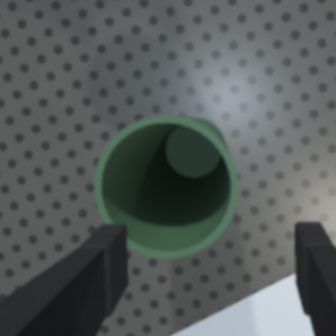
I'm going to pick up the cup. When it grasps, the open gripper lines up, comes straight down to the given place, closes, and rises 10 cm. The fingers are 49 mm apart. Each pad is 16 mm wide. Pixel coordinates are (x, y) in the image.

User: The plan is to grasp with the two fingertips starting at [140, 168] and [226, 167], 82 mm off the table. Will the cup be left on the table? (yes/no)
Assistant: yes
